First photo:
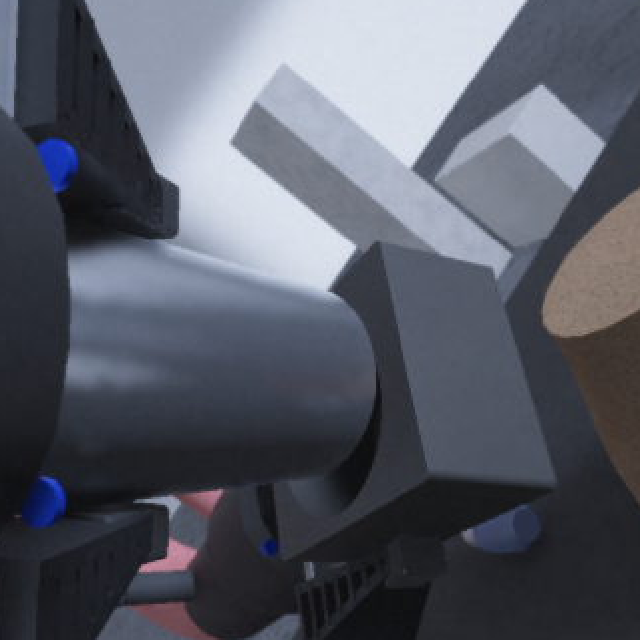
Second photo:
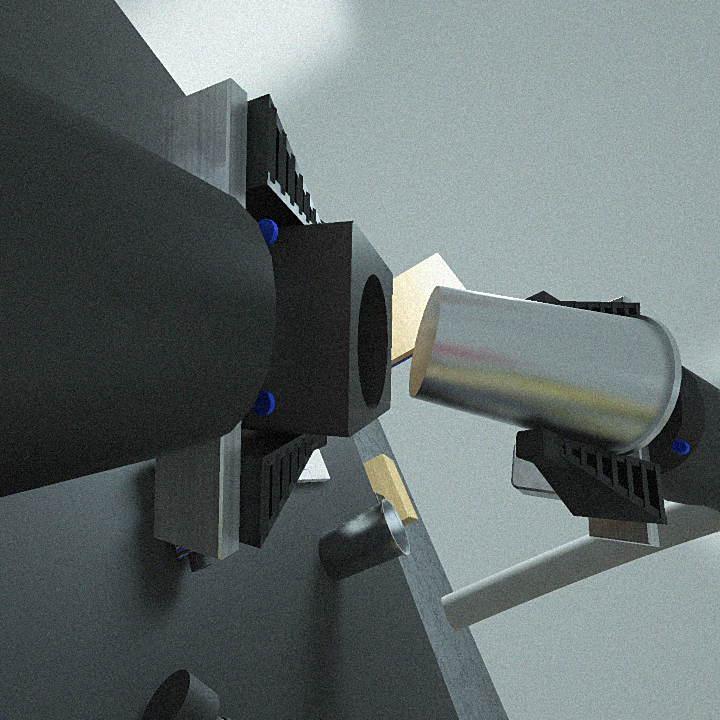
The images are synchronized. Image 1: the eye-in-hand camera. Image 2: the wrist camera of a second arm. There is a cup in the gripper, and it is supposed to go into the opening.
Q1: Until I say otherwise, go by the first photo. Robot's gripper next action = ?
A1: Tilt the cup's tail end 3° up in the image and 19° away from the camera, pivoting on its tip. Shift the cup 7.9 mm down in the image and 11.7 mm away from the camera. Then slide it straight in.
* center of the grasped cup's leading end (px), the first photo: (298, 383)
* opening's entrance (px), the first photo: (325, 422)
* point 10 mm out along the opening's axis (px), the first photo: (288, 417)
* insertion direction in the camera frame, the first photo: [0.92, 0.11, 0.38]
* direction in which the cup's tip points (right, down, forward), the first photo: [0.75, 0.04, 0.66]
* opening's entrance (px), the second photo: (375, 342)
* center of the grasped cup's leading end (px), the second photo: (423, 341)
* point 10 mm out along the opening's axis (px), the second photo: (404, 343)
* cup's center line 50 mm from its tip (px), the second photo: (557, 371)
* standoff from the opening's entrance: 14.8 mm
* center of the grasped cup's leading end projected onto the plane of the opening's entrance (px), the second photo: (383, 341)
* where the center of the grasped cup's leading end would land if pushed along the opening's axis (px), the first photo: (356, 391)
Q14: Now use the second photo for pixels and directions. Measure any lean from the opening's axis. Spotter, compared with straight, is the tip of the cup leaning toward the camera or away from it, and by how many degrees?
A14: Toward the camera, 15°
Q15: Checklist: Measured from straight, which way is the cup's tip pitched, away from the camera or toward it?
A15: The tip is pitched 15° toward the camera.
